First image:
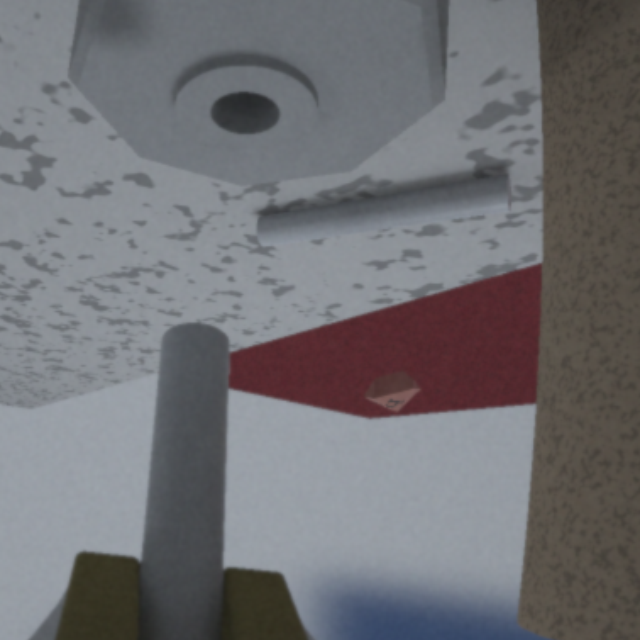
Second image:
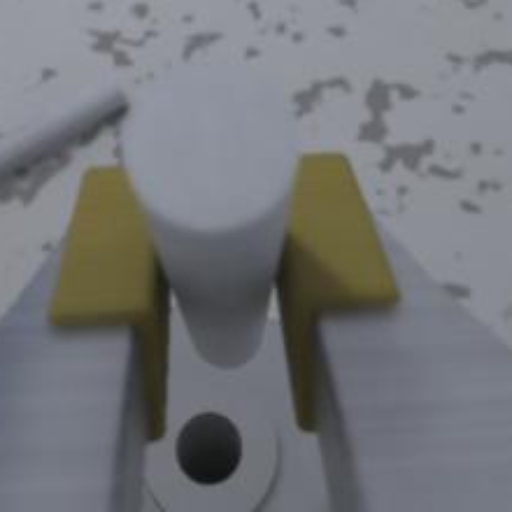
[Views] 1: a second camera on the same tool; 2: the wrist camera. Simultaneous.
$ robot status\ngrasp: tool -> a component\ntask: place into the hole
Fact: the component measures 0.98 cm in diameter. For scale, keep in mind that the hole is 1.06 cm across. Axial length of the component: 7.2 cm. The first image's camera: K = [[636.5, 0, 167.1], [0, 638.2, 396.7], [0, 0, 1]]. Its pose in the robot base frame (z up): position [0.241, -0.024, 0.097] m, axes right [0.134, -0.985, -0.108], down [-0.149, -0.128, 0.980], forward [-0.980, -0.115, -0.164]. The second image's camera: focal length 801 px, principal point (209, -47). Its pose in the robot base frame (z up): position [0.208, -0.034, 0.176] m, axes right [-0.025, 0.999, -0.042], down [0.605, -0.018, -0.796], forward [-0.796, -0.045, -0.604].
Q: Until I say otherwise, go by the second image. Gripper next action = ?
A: Tilt the component's tail end 20.4° further from the camera, pivoting on its tip. Move the component 3.9 mm to the left. Then guide it straight in.
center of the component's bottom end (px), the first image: (195, 343)
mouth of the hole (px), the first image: (244, 114)
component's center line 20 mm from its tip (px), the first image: (187, 473)
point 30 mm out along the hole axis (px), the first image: (226, 303)
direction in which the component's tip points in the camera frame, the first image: [0.07, -0.86, 0.50]
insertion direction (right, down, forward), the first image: [0.11, -0.98, 0.16]
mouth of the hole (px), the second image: (209, 447)
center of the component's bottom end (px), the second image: (226, 326)
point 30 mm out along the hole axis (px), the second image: (199, 353)
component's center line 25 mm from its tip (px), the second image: (224, 292)
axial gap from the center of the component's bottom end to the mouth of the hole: 36.4 mm
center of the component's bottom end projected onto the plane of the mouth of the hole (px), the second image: (233, 445)
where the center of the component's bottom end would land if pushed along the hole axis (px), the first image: (219, 111)
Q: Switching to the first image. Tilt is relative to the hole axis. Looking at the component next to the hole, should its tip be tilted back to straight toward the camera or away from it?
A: Its tip should be tilted back toward the camera.
